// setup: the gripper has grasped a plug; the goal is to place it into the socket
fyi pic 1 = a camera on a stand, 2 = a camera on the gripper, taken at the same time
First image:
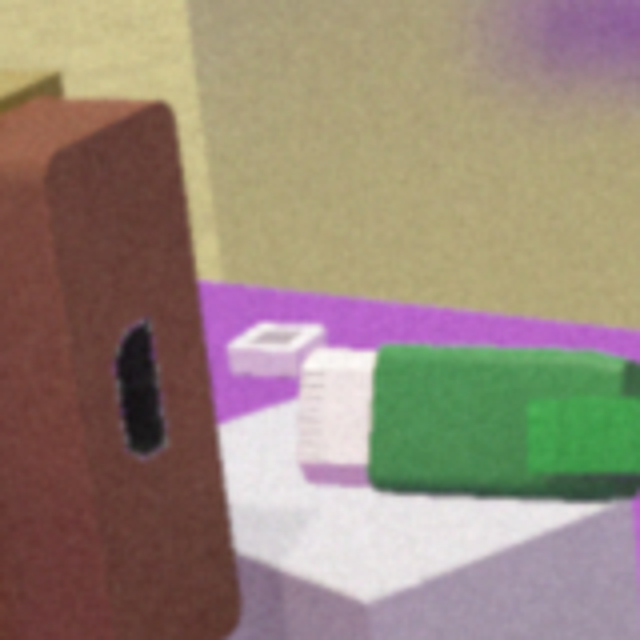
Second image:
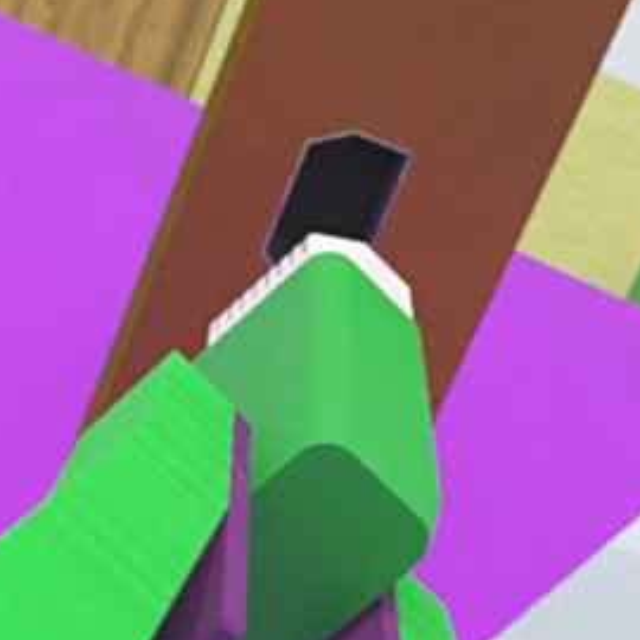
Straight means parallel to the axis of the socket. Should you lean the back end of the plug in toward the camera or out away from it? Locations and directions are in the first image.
toward
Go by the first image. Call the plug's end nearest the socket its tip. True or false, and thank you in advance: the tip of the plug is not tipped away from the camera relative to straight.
True
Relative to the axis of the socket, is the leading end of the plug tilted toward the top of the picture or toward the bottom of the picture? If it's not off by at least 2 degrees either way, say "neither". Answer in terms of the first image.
neither
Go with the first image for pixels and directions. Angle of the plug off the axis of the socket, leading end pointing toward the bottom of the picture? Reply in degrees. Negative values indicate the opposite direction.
+1
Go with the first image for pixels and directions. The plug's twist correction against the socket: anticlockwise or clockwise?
The twist correction is anticlockwise.
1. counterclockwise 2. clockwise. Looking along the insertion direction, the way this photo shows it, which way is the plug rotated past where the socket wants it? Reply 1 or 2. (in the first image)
2
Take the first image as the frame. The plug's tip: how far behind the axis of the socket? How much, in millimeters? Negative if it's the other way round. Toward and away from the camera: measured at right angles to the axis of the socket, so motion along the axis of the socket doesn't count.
0
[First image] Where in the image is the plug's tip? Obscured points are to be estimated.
x=313, y=417
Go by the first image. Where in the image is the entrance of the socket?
x=139, y=393
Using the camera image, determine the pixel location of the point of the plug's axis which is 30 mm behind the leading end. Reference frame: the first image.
x=494, y=424
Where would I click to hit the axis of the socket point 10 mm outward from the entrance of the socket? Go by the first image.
x=194, y=396
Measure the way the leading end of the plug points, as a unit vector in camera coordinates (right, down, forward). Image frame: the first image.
[-0.96, -0.04, 0.27]
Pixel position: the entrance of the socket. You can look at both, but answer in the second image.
x=331, y=215
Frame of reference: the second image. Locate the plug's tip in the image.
x=298, y=315
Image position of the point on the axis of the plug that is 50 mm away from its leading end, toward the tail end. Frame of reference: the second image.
x=289, y=553
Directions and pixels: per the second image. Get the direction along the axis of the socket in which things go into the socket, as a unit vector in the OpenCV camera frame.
[0.09, -0.33, 0.94]
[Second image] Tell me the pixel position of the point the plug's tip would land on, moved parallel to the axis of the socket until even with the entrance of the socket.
x=319, y=226
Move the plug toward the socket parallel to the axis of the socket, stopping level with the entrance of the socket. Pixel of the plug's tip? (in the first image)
x=138, y=405
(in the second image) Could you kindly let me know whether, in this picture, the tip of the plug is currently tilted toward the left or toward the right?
The tip is tilted toward the left.
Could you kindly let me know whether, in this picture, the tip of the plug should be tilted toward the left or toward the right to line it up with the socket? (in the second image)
The tip should be tilted toward the right.
